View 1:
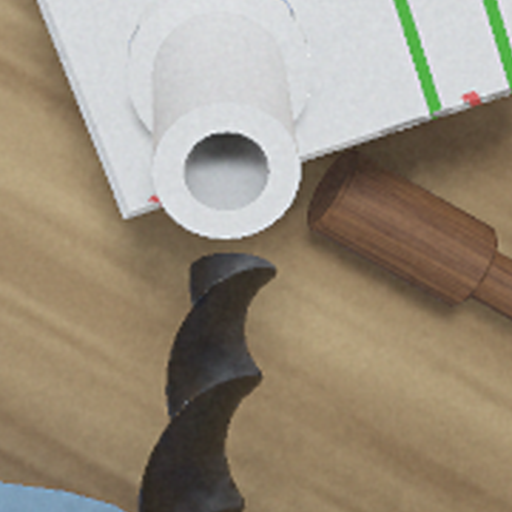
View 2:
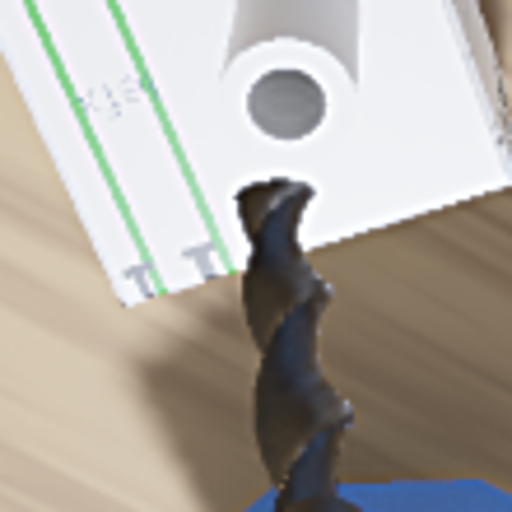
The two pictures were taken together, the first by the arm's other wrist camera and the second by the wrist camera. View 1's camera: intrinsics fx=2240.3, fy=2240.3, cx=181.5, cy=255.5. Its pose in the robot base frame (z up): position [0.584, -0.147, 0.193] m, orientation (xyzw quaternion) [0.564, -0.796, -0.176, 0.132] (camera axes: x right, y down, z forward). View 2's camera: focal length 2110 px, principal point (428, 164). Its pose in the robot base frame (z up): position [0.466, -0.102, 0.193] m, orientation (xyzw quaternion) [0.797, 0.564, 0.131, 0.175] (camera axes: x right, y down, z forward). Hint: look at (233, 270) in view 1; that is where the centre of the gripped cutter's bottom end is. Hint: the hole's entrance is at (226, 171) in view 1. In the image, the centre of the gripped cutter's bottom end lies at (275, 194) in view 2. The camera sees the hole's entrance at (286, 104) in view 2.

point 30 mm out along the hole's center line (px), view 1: (241, 372)
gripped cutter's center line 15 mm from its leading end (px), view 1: (213, 381)
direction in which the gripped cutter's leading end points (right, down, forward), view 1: [0.10, -0.43, 0.90]
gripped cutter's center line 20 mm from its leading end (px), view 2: (294, 339)
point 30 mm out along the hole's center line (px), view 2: (263, 295)
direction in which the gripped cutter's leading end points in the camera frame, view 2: [-0.12, -0.42, 0.90]
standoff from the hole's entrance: 0.016 m
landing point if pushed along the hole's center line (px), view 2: (286, 102)
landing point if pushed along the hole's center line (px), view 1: (226, 173)

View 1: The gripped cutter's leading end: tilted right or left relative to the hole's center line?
right

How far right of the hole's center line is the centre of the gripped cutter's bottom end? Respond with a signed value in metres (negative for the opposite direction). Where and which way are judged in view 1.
0.000
